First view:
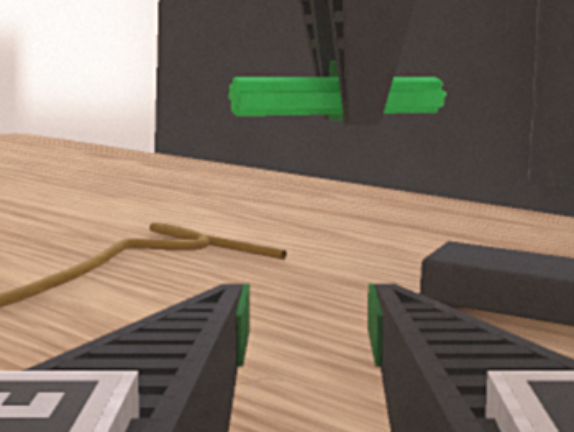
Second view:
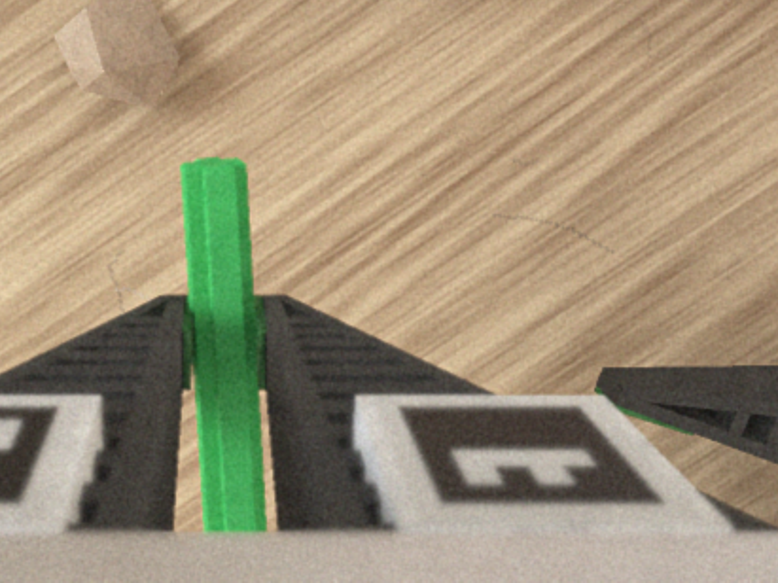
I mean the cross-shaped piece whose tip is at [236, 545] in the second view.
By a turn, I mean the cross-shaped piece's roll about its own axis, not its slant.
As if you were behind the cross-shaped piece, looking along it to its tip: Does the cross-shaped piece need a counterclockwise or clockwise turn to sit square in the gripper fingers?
clockwise

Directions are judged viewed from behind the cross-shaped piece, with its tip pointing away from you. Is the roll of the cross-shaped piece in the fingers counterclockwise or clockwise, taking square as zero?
counterclockwise

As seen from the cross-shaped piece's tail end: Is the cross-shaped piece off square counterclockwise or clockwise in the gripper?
counterclockwise
